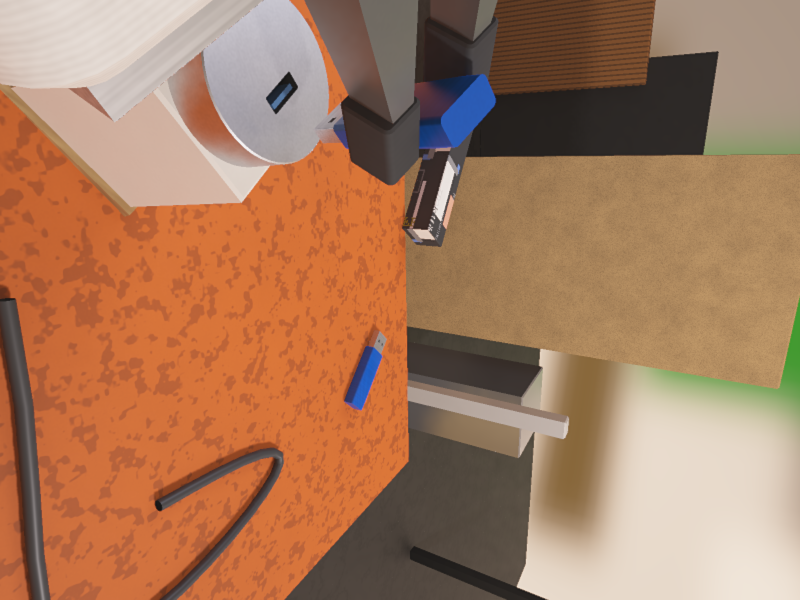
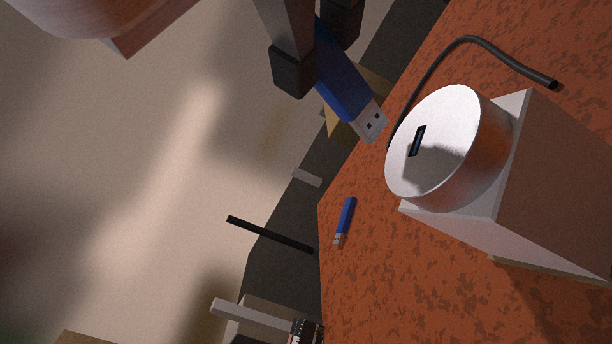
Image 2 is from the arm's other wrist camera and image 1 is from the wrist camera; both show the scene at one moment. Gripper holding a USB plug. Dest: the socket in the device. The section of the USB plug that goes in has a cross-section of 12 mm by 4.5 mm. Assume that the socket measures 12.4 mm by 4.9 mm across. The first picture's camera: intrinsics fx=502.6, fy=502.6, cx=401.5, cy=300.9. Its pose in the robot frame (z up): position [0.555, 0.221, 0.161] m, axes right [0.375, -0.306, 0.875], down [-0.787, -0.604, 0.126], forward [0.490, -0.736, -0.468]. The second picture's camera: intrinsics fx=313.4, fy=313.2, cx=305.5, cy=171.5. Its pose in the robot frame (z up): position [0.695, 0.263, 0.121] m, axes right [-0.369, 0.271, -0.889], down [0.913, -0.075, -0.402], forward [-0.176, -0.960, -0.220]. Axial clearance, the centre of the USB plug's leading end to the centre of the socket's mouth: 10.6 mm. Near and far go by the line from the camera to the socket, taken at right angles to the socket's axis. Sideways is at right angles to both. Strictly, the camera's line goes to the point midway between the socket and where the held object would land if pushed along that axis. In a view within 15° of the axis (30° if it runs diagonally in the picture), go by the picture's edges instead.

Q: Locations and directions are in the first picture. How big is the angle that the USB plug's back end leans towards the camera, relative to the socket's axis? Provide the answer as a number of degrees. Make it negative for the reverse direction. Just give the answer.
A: 20
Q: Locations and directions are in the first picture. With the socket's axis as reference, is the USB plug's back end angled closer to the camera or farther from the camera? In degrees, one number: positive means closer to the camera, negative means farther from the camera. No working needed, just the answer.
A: 20
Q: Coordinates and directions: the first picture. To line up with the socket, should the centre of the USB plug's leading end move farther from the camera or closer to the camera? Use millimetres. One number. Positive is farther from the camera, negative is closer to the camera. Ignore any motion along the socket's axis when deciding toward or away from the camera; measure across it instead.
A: -5
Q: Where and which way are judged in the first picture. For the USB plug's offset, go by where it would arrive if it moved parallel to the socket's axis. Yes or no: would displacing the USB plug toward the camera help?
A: Yes
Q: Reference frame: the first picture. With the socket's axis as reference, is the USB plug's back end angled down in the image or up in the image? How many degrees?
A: down, 1°
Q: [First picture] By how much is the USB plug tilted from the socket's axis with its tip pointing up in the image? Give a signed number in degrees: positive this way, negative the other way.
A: 1
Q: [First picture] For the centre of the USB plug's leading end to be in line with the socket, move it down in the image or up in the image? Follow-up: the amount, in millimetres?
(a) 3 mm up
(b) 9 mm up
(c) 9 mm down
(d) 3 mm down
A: b
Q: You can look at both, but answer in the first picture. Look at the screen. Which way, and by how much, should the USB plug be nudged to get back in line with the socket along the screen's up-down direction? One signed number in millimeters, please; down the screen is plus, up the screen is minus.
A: -9 mm
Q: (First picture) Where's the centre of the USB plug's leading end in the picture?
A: [332, 122]
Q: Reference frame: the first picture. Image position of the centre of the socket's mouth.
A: [282, 92]
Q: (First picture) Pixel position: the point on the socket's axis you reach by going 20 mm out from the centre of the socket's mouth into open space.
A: [342, 80]
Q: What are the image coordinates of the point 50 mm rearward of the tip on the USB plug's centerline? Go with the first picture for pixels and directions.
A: [468, 110]
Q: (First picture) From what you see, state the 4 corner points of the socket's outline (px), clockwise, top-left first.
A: [289, 70], [298, 87], [275, 115], [265, 98]
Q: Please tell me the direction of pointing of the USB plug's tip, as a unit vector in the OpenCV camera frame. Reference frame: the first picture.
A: [-0.62, -0.23, 0.75]
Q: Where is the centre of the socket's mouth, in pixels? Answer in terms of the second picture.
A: [417, 140]
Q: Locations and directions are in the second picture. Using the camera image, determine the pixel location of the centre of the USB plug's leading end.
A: [377, 132]
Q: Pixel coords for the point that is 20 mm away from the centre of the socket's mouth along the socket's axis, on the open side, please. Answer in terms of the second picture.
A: [372, 115]
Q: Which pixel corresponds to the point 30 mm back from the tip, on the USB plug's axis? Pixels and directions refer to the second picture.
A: [329, 69]
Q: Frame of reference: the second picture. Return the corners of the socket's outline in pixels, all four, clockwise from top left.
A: [418, 126], [427, 124], [416, 155], [407, 157]
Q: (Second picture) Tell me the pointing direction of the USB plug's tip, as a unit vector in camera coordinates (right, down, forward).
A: [0.64, 0.67, 0.37]
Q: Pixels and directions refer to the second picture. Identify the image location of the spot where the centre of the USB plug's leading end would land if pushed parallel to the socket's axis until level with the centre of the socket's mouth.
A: [399, 144]
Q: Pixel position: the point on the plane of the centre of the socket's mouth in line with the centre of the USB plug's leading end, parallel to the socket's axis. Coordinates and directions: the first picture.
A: [302, 126]
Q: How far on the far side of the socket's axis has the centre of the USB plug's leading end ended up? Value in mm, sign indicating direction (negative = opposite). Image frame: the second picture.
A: 9
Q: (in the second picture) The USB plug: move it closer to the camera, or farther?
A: Closer
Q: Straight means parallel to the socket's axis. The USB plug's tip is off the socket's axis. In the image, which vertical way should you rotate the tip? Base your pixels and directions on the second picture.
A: Up
